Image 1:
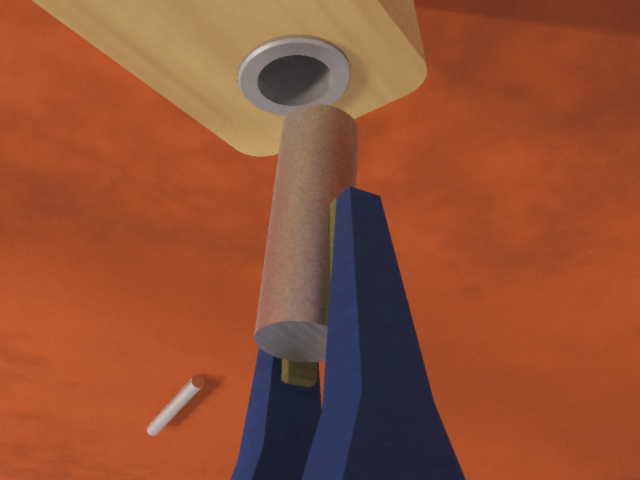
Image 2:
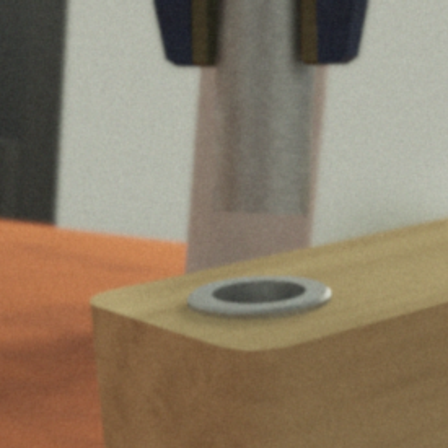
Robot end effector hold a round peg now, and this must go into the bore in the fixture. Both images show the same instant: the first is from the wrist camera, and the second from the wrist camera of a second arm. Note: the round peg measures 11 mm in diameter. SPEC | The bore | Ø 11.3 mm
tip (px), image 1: [320, 131]
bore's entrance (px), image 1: [294, 81]
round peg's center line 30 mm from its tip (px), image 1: [303, 319]
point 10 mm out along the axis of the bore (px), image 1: [299, 135]
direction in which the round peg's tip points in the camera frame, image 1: [0.07, -0.84, 0.55]
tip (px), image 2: [261, 212]
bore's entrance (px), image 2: [259, 291]
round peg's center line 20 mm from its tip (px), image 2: [266, 30]
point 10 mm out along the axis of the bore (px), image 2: [254, 207]
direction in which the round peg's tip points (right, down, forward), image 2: [-0.04, 0.99, 0.16]
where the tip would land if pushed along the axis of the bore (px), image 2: [265, 297]
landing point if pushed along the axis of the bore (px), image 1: [314, 78]
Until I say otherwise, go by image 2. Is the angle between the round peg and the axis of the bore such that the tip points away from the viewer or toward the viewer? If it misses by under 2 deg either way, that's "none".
toward
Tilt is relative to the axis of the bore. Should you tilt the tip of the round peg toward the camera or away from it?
away
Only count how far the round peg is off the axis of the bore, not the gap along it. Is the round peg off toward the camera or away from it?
toward
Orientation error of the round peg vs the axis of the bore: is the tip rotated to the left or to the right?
left
